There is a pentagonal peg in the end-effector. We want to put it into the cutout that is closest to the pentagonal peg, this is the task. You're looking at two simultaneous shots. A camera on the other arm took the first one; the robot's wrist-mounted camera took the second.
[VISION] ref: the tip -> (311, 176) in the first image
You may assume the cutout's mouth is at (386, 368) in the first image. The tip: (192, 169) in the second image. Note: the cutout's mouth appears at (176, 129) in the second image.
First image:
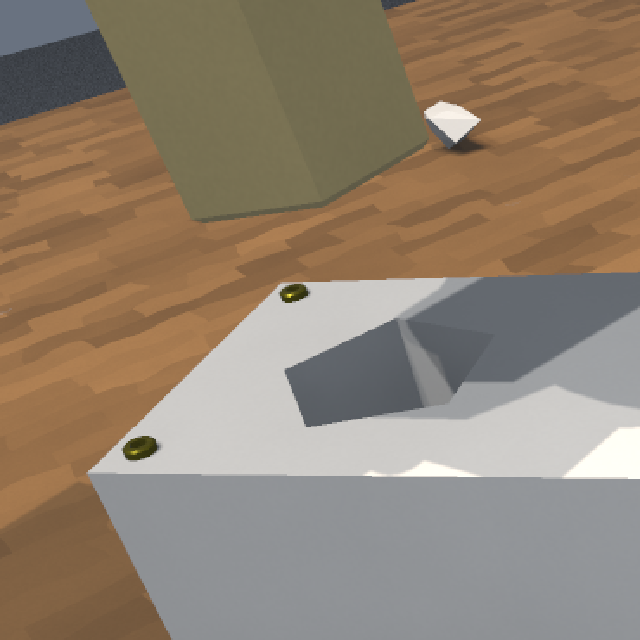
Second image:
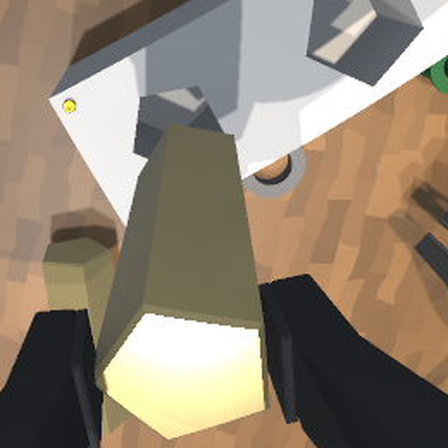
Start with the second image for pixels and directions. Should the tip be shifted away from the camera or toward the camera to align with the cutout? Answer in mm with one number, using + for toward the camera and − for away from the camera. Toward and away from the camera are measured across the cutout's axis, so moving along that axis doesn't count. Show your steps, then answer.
The second image: tip at (192, 169), cutout at (176, 129)
The first image: tip at (311, 176), cutout at (386, 368)
Let g be the gap along the axis, d the offset away from the second image's camera, and s the offset to the right in the second image
s ≈ 2.3 mm
In the second image it looks 13.2 mm out along the axis: 0.27 g + 0.96 d - 0.02 s = 13.2
In the first image it looks 27.1 mm out along the axis: 0.9 g - 0.3 d - 0.32 s = 27.1
Solving: g = 32.5 mm, d = 4.7 mm
Answer: 4.7
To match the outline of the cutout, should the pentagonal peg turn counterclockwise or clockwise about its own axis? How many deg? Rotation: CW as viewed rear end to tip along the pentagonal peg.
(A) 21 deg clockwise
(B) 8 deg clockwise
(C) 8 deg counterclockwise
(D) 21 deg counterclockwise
D
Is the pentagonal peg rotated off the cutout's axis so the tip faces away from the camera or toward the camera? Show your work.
Tip at (192, 169)
50 mm back along its center line: (191, 245)
If it were straight, that would be at (209, 235)
The difference has a component of 5.2 px away from the camera
At about 3.71 px/mm, that's 5.2 / 3.71 = 1.4 mm
Its rear end leans asin(1.4 / 50) = 2° that way, so its tip points toward the camera
Answer: Toward
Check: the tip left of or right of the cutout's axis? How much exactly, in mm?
Right, 2.3 mm
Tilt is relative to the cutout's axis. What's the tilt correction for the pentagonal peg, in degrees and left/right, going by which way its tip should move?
6° left
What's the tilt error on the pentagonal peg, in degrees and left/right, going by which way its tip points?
6° right
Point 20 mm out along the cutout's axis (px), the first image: (348, 247)
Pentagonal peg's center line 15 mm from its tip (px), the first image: (264, 63)
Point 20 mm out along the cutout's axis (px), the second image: (179, 145)
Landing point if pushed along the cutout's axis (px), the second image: (185, 140)
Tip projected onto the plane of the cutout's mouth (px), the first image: (379, 385)
